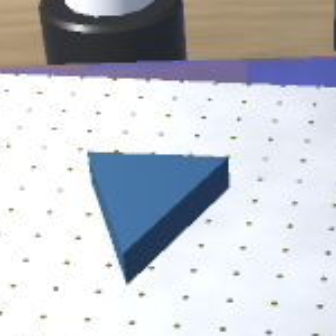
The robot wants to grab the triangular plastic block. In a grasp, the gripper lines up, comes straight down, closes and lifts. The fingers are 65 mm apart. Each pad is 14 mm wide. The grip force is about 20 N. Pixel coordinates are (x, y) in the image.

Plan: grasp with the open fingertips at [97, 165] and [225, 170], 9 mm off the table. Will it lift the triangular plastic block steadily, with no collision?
No
